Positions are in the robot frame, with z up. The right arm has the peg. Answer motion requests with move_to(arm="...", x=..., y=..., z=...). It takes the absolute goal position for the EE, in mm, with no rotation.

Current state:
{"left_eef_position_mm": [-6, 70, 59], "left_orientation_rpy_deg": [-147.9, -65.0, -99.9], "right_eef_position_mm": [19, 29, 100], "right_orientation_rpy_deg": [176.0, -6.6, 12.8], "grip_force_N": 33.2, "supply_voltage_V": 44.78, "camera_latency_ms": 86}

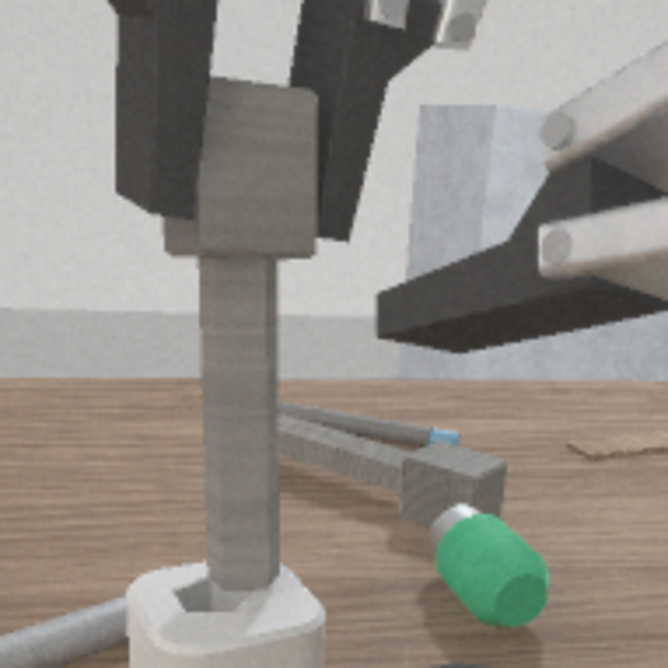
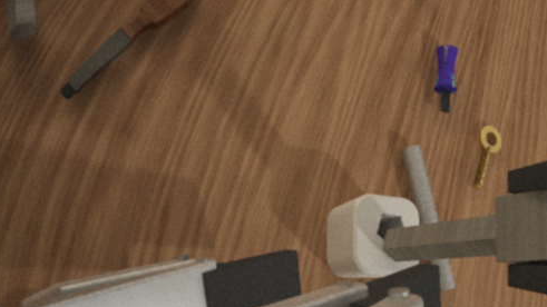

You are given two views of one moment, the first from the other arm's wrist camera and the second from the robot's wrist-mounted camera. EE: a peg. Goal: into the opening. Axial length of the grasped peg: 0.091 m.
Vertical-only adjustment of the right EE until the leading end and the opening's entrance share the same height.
move_to(arm="right", x=19, y=29, z=98)
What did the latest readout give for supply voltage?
44.78 V
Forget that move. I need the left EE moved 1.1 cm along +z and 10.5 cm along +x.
move_to(arm="left", x=99, y=70, z=70)
